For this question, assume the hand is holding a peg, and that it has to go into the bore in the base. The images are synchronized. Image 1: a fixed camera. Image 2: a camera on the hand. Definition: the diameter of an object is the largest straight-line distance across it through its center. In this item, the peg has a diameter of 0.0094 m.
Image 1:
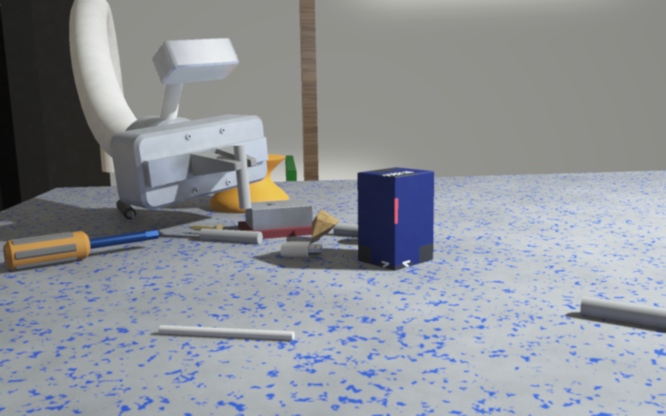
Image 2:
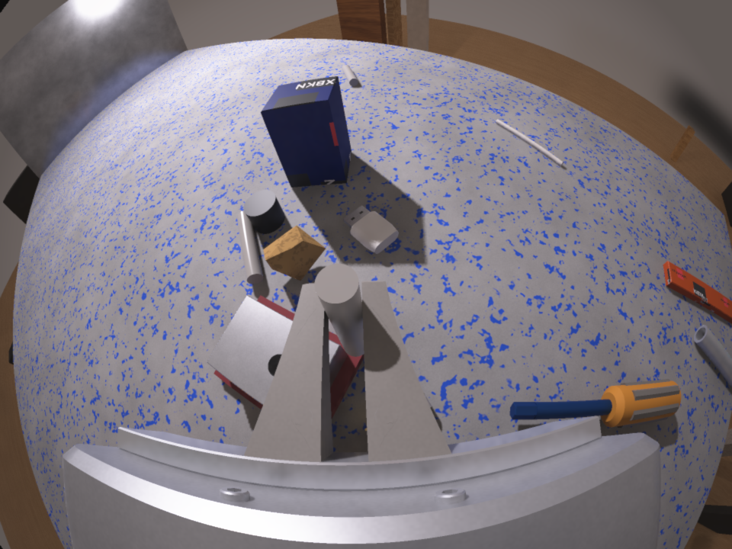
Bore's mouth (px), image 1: (269, 204)
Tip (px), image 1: (245, 207)
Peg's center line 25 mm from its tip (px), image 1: (242, 177)
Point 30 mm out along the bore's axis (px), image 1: (268, 168)
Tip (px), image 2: (355, 344)
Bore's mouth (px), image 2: (278, 365)
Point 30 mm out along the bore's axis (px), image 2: (241, 346)
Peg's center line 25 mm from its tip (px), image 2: (348, 322)
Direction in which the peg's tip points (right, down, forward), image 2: [0.01, 0.46, 0.89]
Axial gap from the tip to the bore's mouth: 2 mm
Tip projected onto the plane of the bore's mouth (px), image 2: (356, 346)
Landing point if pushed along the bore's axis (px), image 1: (245, 210)

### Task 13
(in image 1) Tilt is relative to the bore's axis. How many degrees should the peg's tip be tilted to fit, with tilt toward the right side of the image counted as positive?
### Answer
-3°

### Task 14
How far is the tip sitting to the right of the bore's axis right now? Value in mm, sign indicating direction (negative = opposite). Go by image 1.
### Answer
-20

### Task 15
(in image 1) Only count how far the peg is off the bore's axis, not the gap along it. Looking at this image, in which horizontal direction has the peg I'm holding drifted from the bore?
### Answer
To the left.

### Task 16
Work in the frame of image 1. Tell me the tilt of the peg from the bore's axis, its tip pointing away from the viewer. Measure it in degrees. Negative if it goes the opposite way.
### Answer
2

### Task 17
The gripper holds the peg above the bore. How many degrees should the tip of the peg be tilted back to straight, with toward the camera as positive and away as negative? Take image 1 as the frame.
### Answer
+2°

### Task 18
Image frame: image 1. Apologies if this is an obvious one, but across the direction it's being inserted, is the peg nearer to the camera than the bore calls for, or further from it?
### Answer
nearer

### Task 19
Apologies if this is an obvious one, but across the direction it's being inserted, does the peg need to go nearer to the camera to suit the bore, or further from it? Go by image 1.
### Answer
further

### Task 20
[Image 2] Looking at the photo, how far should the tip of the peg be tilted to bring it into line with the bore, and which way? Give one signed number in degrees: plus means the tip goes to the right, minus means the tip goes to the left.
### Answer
4°

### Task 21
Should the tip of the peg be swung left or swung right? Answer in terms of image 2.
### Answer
It should be swung right.
